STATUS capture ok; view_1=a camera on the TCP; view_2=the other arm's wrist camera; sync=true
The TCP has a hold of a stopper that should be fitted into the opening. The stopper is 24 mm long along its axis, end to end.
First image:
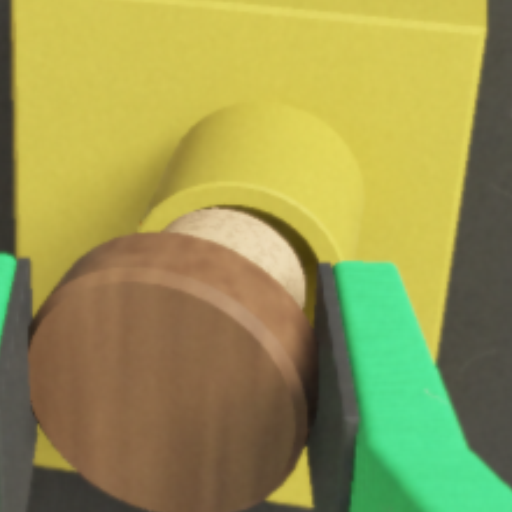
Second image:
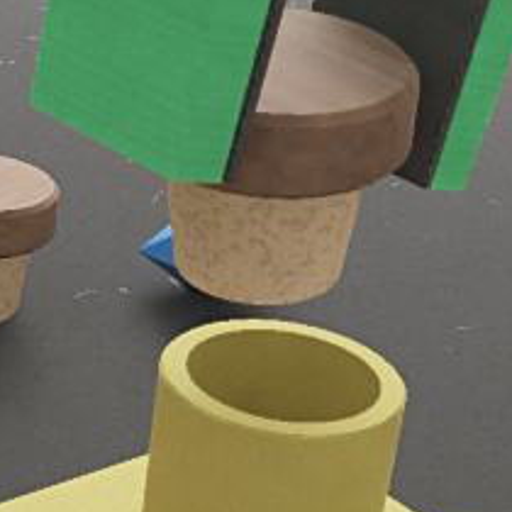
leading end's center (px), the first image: (225, 280)
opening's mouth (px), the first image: (235, 284)
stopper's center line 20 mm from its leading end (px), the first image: (170, 380)
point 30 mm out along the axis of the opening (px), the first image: (191, 426)
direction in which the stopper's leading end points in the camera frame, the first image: [0.32, -0.49, 0.81]
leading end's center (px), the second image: (257, 261)
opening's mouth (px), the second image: (284, 373)
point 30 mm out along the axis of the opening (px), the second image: (325, 115)
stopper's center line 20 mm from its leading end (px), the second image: (271, 93)
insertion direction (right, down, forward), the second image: [-0.14, 0.90, 0.42]
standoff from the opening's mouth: 10.8 mm
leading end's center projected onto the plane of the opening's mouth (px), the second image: (245, 348)
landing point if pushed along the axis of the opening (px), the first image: (240, 236)
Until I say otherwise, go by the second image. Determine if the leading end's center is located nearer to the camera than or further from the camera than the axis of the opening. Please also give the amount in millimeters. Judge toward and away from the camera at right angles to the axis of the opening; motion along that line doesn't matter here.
further, 4.7 mm
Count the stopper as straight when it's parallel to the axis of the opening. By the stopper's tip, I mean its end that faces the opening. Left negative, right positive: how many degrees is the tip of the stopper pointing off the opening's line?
3°
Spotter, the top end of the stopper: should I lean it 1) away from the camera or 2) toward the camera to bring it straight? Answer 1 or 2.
1
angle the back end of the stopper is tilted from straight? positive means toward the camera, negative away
+7°
